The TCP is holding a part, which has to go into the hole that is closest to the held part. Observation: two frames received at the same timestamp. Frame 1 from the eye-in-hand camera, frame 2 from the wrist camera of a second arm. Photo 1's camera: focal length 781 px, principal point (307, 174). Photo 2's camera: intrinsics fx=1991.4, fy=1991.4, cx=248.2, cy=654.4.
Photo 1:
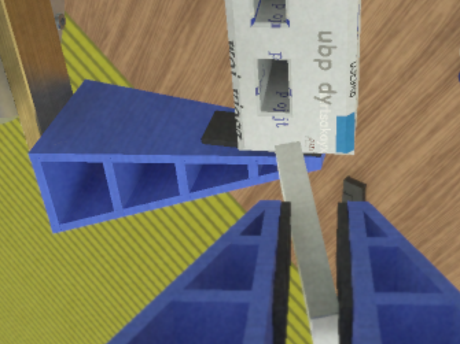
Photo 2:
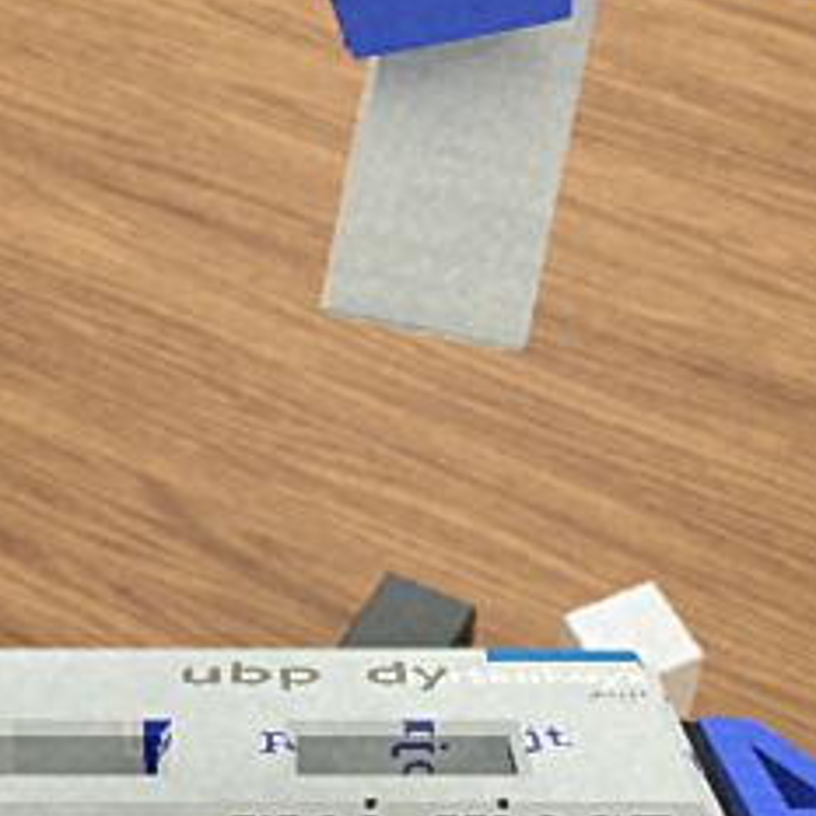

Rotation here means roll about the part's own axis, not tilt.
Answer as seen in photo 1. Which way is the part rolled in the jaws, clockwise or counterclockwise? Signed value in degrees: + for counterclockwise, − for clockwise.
4
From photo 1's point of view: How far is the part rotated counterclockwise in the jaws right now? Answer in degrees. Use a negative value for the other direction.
4
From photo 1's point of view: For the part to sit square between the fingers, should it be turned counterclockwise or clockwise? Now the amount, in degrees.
Clockwise, 4°
